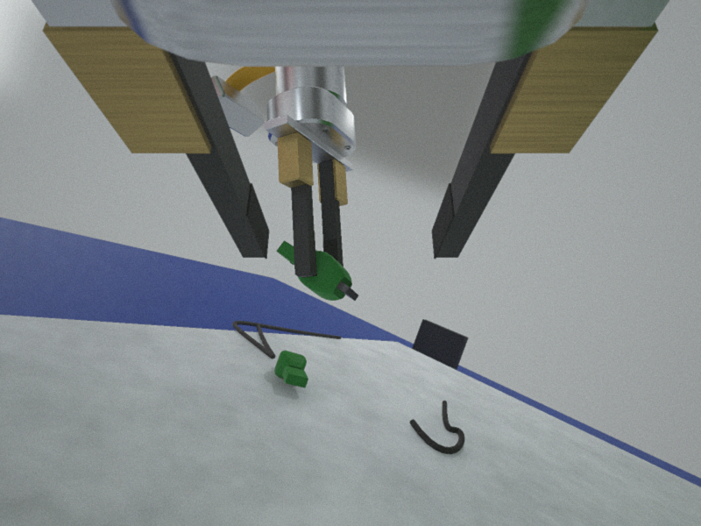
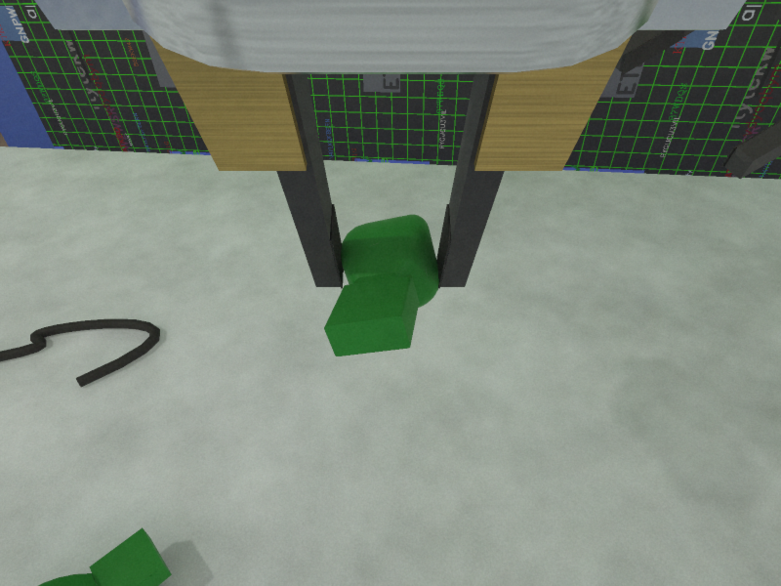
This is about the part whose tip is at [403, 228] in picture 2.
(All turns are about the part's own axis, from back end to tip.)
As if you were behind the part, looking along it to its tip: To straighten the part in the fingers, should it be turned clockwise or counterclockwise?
Clockwise
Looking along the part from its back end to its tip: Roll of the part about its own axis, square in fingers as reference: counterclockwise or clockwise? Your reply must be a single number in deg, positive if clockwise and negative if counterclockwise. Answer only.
-15
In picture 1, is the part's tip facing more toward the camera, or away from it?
Toward
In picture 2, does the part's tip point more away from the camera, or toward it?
Away
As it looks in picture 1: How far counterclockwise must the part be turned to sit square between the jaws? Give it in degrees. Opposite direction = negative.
+15
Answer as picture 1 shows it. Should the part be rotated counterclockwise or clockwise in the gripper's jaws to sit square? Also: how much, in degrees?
Counterclockwise, 15°
